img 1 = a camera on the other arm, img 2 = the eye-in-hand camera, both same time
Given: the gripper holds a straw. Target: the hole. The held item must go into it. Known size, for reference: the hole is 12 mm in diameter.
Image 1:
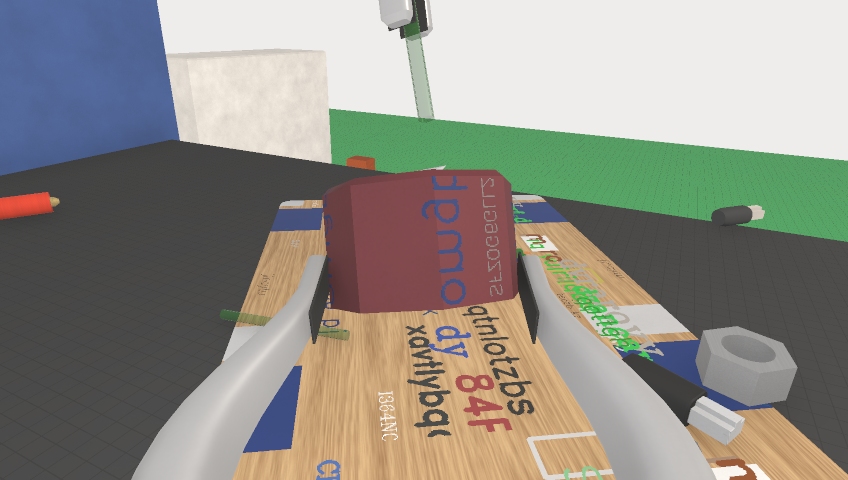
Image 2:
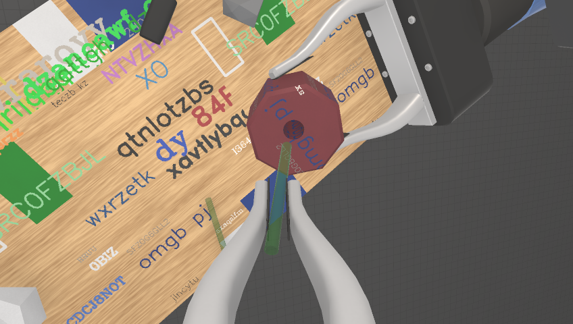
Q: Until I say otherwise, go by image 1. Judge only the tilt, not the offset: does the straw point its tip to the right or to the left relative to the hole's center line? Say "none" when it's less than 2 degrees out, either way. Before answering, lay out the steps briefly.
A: Tip at (426, 119)
30 mm back along its center line: (412, 32)
If it were straight, that would be at (418, 23)
The difference has a component of 7.3 px to the left
At about 3.15 px/mm, that's 7.3 / 3.15 = 2.3 mm
Its back end leans asin(2.3 / 30) = 4° that way, so its tip points to the right
Answer: right
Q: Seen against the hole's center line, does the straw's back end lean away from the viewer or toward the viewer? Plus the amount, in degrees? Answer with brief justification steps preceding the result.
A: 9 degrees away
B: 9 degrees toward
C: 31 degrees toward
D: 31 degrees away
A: Tip at (426, 119)
30 mm back along its center line: (412, 32)
If it were straight, that would be at (418, 23)
The difference has a component of 6.2 px away from the viewer
At about 1.33 px/mm, that's 6.2 / 1.33 = 4.7 mm
Its back end leans asin(4.7 / 30) = 9° that way, so its tip points toward the viewer
Answer: A
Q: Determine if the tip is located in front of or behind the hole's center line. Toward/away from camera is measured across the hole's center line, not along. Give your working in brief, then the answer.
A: Image 1: tip at (426, 119), hole at (427, 182)
Image 2: tip at (286, 146), hole at (293, 129)
Let g be the gap along the axis, d the offset away from image 1's camera, and s the offset to the right in image 1
s ≈ 1.1 mm
In image 1 it looks 19.6 mm out along the axis: 0.99 g - 0.12 d = 19.6
In image 2 it looks -4.6 mm across the axis (right is positive): -0.95 d - 0.32 s = -4.6
Solving: g = 20.3 mm, d = 4.5 mm
Answer: behind
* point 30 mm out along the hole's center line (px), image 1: (420, 84)
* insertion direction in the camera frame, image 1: [0.08, 1.00, -0.01]
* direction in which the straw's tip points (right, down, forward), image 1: [0.15, 0.97, -0.17]
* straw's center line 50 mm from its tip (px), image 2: (277, 211)
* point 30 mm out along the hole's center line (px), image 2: (296, 152)
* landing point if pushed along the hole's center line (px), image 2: (285, 131)
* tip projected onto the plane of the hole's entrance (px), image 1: (431, 183)
